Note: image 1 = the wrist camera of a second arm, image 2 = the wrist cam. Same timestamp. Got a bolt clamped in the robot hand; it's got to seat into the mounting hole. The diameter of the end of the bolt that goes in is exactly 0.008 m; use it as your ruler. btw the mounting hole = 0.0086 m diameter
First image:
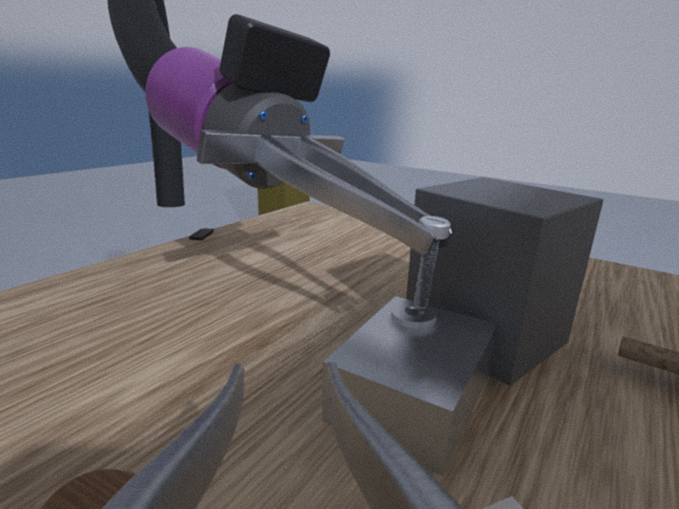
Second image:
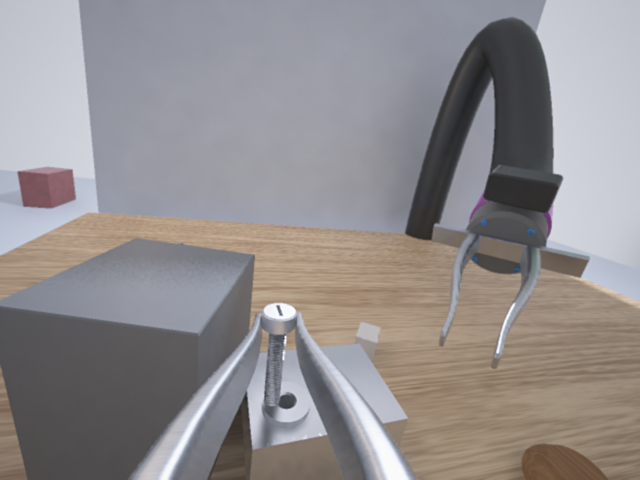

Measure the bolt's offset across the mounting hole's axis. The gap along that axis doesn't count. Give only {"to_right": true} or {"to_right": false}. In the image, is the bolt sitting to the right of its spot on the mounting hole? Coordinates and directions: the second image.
{"to_right": false}

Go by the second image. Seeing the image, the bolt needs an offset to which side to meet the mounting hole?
The right

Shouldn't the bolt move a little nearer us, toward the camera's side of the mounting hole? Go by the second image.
No

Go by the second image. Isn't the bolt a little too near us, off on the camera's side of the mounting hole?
Yes

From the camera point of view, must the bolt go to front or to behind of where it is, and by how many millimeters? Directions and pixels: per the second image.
To behind, 1.3 mm

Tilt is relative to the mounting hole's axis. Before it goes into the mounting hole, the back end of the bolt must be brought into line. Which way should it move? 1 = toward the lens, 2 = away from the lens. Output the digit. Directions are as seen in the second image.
1
